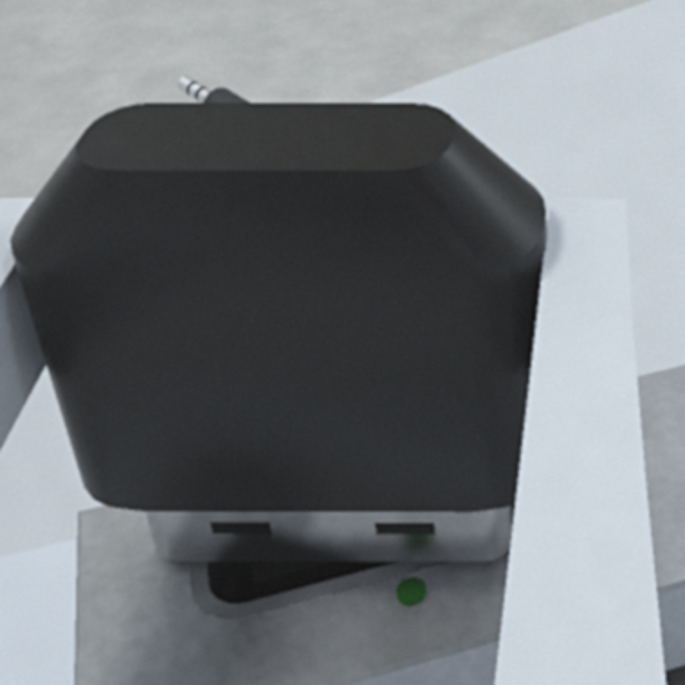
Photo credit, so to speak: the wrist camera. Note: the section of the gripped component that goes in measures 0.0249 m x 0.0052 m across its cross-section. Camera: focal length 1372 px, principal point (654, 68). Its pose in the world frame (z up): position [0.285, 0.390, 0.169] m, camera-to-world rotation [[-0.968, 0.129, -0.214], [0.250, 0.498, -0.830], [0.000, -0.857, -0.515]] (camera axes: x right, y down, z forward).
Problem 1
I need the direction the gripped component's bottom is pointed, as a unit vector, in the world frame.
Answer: [0.00, 0.00, -1.00]
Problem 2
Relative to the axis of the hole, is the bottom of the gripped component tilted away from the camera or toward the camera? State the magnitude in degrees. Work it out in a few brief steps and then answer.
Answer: If it were straight, the gripped component would be seen about 42° from end-on
It's seen about 42° from end-on
Its top leans 42 - 42 = 0°
Answer: 0°
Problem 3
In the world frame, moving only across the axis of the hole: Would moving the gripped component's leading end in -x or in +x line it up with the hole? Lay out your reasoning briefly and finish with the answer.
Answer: Move right ≈ 4.0 mm, along [-1.00, -0.04, 0.00]
Move away from the camera ≈ -0.7 mm, along [0.04, -1.00, 0.00]
x: 4.0 × -1.0 + -0.7 × 0.04 = -4.0 mm
Answer: -x
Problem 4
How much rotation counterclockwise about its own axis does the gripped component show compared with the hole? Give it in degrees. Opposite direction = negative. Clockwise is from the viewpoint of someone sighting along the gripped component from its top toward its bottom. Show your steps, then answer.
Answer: Across its bottom, its midline runs from (158, 532) to (515, 533)
Matched to the hole, that would run from (150, 581) to (511, 487)
So it's rolled about 19° clockwise
Answer: -19
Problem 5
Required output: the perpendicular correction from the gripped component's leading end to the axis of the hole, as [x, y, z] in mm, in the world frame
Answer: [-4.0, 0.5, 0.0]
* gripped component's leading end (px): (337, 532)
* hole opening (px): (396, 528)
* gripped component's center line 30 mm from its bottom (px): (276, 182)
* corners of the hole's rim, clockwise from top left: (205, 543), (561, 453), (583, 512), (210, 612)
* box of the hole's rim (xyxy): [205, 453, 583, 612]
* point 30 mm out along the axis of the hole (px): (347, 178)
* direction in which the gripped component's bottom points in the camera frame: [0.00, 0.86, 0.52]
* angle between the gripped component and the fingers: 90°
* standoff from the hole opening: 0.2 mm
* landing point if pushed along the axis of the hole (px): (337, 534)
